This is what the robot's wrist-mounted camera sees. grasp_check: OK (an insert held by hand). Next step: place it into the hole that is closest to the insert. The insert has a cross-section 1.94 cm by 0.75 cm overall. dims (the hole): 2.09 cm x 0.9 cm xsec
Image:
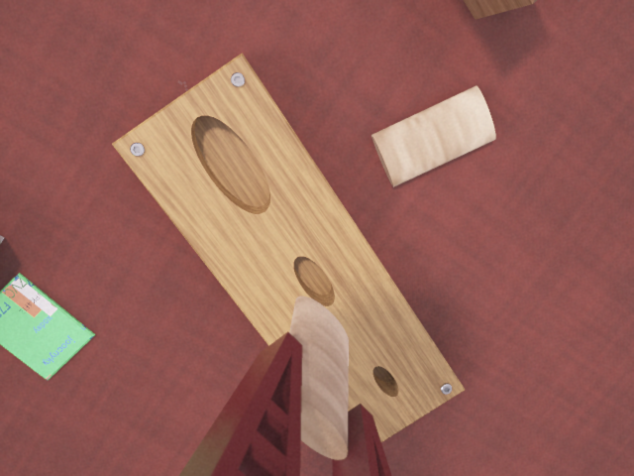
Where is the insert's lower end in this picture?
(322, 323)

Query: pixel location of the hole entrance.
(314, 281)

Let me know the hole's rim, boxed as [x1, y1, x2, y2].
[293, 256, 334, 306]

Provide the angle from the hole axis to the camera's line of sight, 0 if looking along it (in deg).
21.4

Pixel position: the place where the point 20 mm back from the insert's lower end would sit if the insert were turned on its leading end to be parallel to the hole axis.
(332, 361)

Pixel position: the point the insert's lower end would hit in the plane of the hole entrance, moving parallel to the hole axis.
(307, 268)

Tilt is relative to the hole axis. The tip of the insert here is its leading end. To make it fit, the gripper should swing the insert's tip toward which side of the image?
Left

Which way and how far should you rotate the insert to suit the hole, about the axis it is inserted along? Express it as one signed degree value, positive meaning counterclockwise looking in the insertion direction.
-7.4°

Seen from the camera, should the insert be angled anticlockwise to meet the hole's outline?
No

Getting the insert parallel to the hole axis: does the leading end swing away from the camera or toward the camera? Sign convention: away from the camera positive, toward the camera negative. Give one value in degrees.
4.8

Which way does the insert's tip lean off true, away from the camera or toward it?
Toward

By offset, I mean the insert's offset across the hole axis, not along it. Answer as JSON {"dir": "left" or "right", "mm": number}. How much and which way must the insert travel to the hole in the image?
{"dir": "right", "mm": 1}

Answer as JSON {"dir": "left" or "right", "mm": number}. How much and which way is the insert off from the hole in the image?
{"dir": "left", "mm": 1}

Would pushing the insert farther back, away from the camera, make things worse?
No

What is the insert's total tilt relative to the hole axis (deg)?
11.9
